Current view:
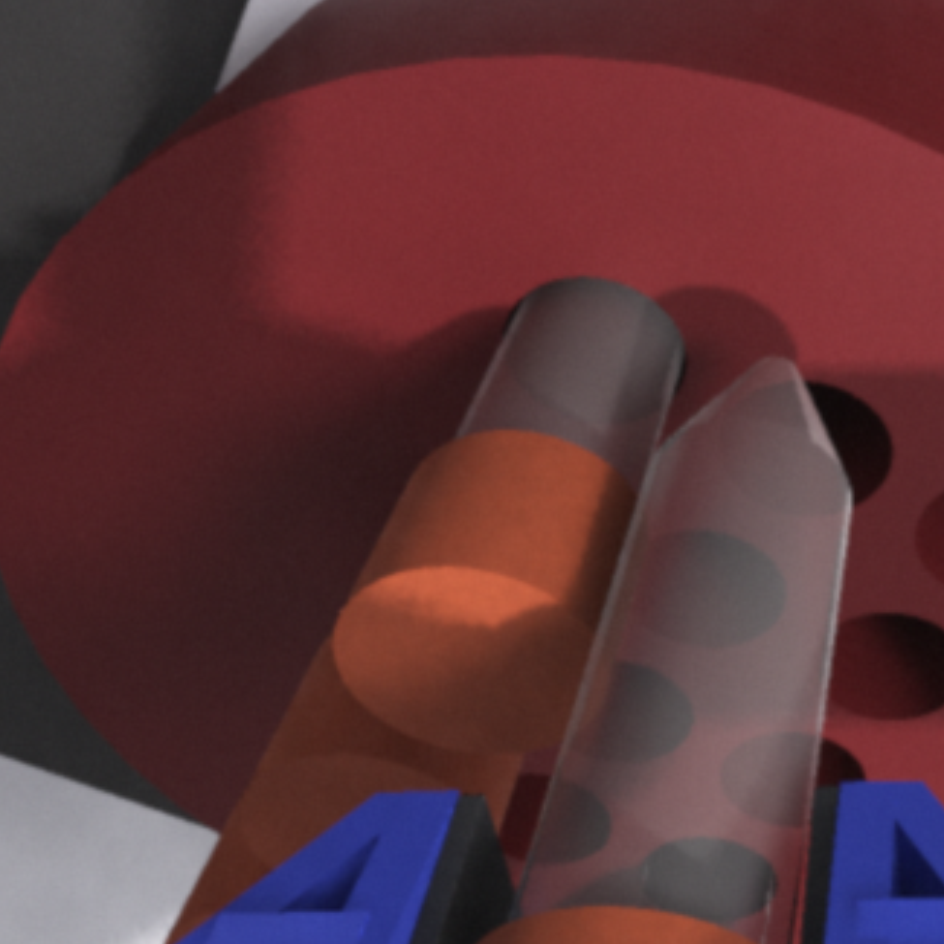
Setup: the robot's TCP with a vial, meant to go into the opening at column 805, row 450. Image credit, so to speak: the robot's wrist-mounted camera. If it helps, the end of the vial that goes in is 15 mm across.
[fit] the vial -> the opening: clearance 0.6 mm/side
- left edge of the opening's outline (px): (718, 436)
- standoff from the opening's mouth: 9.2 mm
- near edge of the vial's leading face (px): (778, 356)
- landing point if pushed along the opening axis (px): (788, 309)
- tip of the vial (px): (775, 374)
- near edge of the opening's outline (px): (818, 382)
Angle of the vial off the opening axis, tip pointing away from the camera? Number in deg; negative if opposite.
-4
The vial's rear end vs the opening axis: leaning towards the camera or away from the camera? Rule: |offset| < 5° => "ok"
ok
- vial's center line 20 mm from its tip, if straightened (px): (740, 550)
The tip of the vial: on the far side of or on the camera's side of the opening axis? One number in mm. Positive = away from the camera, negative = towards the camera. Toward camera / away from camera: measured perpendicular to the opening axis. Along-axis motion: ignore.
-15.4
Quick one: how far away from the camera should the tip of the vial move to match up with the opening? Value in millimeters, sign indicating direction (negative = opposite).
15.4
